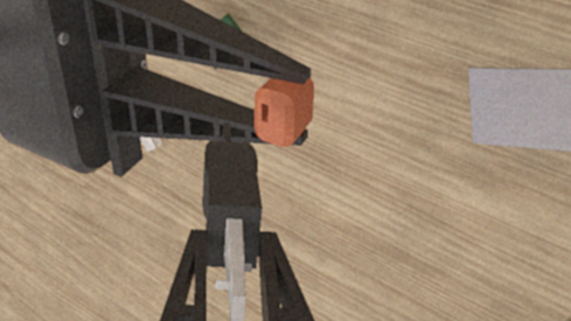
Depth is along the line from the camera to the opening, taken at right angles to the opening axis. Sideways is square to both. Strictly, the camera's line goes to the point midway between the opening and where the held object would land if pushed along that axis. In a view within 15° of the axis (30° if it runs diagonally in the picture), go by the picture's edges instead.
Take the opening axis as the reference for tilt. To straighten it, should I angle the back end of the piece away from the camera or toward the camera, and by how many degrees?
Away from the camera, 27 degrees
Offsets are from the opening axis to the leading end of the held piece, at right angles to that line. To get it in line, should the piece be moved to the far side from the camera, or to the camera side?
To the far side from the camera, 11 mm.
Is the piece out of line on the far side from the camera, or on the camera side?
On the camera side, 11 mm.
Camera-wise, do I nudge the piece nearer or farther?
farther
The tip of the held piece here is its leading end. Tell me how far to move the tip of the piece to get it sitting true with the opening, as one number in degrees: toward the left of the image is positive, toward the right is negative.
-21°
